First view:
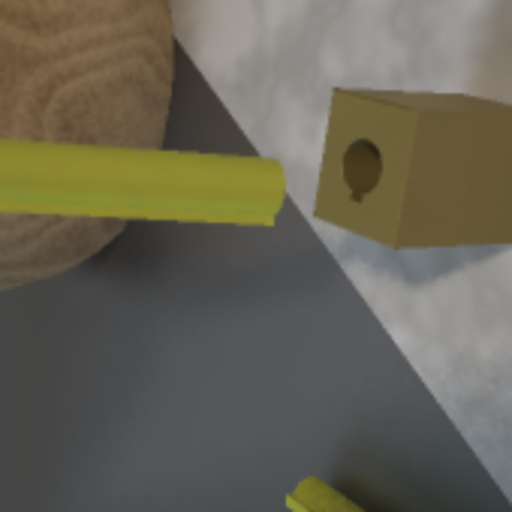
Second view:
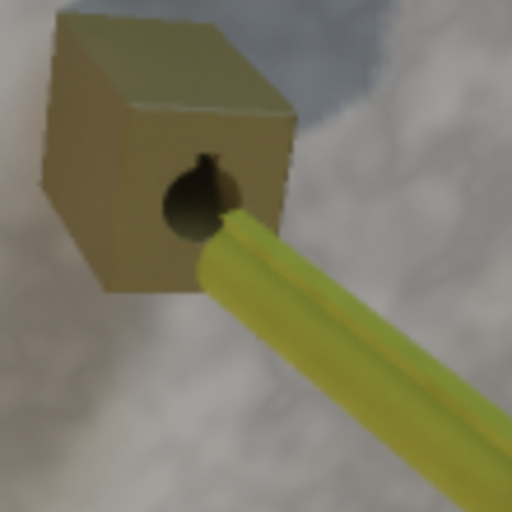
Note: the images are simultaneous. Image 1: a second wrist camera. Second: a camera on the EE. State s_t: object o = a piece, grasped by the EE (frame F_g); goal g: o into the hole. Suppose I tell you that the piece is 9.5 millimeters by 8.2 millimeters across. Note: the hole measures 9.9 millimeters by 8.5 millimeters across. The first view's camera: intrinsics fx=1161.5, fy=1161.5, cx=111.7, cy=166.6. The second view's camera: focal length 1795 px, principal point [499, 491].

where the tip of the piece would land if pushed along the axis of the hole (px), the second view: [175, 183]

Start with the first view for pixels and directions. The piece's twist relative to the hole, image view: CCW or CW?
CCW

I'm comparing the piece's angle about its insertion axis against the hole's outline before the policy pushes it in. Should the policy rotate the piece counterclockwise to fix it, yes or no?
No.
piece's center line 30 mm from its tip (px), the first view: [71, 174]

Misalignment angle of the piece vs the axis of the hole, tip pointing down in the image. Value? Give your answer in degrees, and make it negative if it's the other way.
4

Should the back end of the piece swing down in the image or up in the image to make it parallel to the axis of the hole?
down
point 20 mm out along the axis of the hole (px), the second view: [264, 284]
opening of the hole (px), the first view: [361, 166]
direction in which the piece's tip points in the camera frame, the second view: [-0.61, -0.50, 0.62]
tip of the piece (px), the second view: [235, 261]
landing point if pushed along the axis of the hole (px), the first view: [373, 185]
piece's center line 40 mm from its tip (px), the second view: [485, 465]
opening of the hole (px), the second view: [202, 204]

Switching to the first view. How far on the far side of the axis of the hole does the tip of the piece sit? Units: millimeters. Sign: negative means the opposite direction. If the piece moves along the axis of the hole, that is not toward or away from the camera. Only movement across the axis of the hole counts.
-2.7

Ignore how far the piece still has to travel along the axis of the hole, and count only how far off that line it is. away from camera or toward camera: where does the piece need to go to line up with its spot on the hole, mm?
away from camera, 2.7 mm
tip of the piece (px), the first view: [271, 187]

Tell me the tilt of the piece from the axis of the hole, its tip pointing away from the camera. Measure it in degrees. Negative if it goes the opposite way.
-12
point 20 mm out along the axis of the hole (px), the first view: [259, 165]

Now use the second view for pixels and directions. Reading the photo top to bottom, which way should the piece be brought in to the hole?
Toward the bottom

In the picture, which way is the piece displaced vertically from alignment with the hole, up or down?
Up
